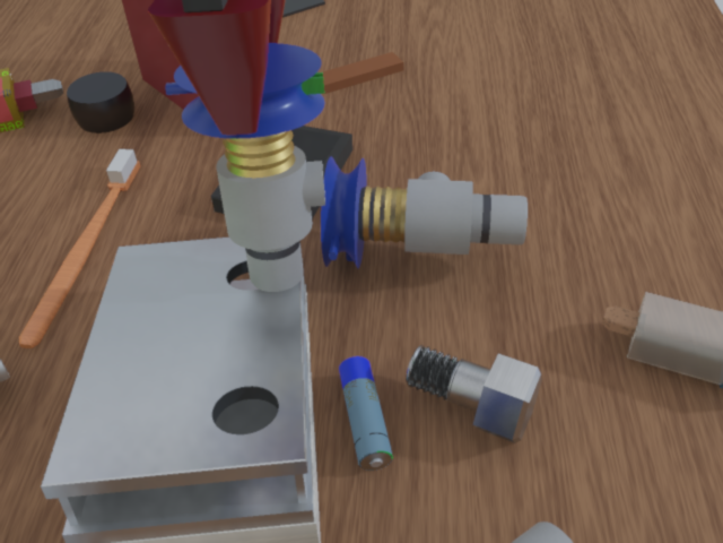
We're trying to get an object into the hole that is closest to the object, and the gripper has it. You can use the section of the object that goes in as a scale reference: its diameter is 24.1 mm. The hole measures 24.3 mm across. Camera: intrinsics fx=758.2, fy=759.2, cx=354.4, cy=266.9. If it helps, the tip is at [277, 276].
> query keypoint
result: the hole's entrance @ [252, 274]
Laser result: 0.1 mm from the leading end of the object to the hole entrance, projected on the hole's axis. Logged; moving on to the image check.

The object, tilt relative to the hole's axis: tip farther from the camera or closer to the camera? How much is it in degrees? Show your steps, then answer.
Tip at [277, 276]
50 mm back along its center line: [263, 178]
If it were straight, that would be at [263, 178]
The difference has a component of 0.0 px farther from the camera
At about 1.14 px/mm, that's 0.0 / 1.14 = 0.0 mm
Its tail end leans asin(0.0 / 50) = 0° that way
Final answer: 0°
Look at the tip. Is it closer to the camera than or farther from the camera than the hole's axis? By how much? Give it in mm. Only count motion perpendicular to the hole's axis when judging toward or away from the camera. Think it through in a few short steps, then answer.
Tip at [277, 276], hole at [252, 274]
Gap along the axis ≈ 0.1 mm
Pushed straight in, it lands at [277, 277]
Its miss has a component of 6.2 px closer to the camera
Scale that way ≈ 1.26 px/mm
Offset = 6.2 / 1.26 = 4.9 mm
Final answer: closer, 4.9 mm
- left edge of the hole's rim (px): [226, 278]
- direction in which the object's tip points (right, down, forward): [0.05, 0.82, 0.57]
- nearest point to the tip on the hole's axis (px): [252, 274]
